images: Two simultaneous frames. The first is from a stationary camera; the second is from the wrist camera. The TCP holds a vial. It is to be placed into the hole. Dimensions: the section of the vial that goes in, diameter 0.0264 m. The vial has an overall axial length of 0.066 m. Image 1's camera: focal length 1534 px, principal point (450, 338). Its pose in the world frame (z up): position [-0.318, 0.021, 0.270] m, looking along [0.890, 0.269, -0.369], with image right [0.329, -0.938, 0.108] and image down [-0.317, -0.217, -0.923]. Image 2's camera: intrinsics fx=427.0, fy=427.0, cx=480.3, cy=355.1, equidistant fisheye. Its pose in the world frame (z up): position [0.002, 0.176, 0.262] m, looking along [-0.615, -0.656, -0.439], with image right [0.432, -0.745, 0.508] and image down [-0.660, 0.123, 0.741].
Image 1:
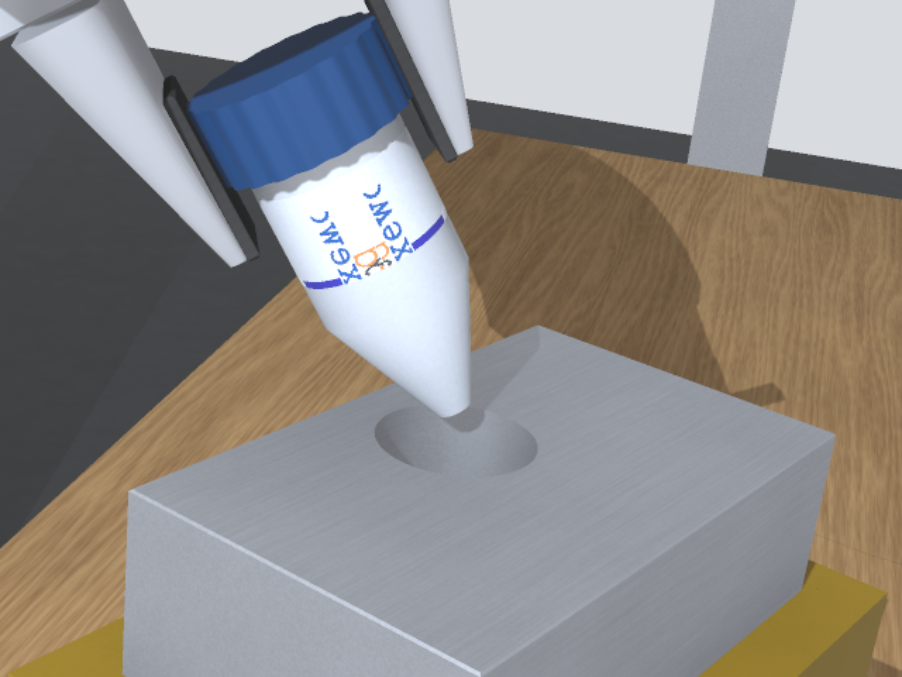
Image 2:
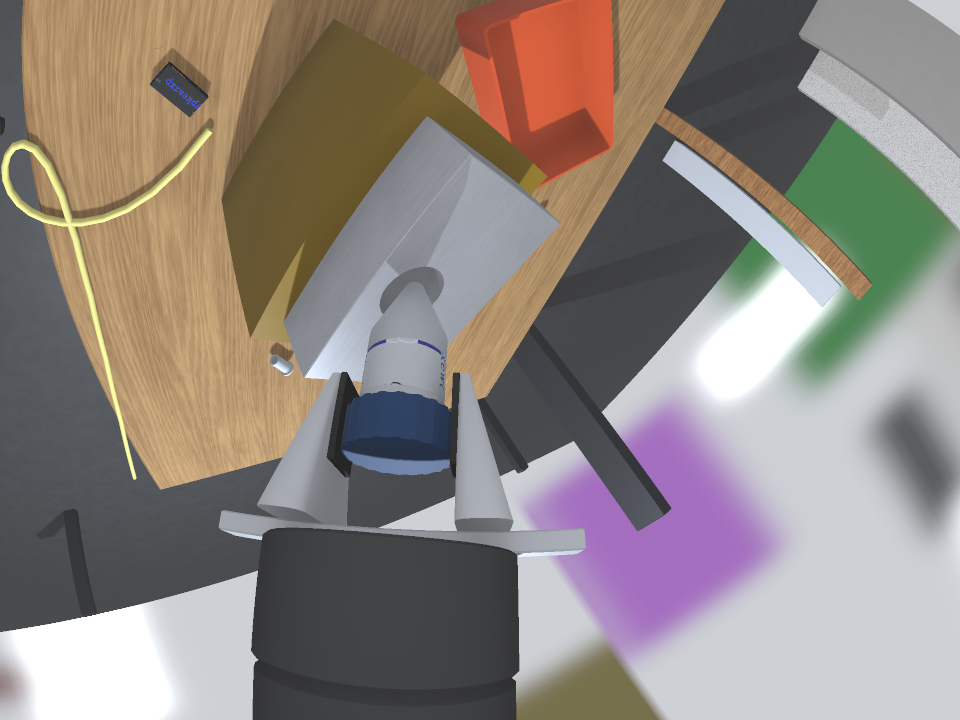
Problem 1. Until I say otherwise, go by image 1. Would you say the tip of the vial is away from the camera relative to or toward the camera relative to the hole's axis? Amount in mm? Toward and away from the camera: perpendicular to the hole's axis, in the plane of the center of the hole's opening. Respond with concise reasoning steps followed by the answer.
Image 1: leading end at (454, 406), hole at (456, 438)
Image 2: leading end at (415, 287), hole at (412, 294)
Let g be the gap along the axis, d the offset away from image 1's camera, and s the offset to the right in image 1
s ≈ -1.0 mm
In image 1 it looks 5.5 mm out along the axis: 0.9 g + 0.43 d = 5.5
In image 2 it looks -1.5 mm out along the axis: 0.79 g - 0.55 d + 0.28 s = -1.5
Solving: g = 3.0 mm, d = 6.5 mm
Answer: away, 6.5 mm
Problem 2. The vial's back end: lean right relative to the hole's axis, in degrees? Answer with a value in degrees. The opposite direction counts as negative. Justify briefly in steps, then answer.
Leading end at (454, 406)
50 mm back along its center line: (324, 149)
If it were straight, that would be at (488, 120)
The difference has a component of 159.0 px left
At about 6.3 px/mm, that's 159.0 / 6.3 = 25.2 mm
Its back end leans asin(25.2 / 50) = 30° that way, so its leading end points right
Answer: -30
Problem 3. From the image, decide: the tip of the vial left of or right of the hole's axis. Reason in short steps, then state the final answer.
Leading end at (454, 406), hole at (456, 438)
Gap along the axis ≈ 3.0 mm
Pushed straight in, it lands at (452, 421)
Its miss has a component of 5.8 px left
Scale that way ≈ 5.9 px/mm
Offset = 5.8 / 5.9 = 1.0 mm
Answer: left
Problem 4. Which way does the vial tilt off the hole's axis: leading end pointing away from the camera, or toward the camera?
away
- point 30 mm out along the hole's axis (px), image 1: (476, 270)
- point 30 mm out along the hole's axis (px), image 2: (449, 351)
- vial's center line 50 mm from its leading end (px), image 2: (401, 410)
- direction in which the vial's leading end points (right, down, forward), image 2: [0.00, -0.83, 0.55]
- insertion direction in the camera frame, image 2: [-0.51, -0.74, 0.44]
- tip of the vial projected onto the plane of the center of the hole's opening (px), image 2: (411, 282)
